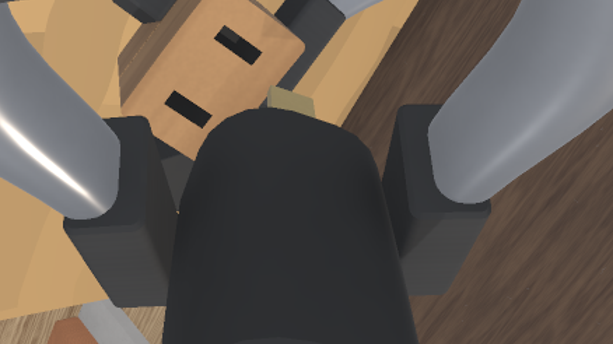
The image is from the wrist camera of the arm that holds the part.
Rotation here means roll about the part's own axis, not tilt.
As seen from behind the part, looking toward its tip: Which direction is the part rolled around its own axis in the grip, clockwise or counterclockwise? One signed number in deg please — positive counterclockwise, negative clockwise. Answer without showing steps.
-23
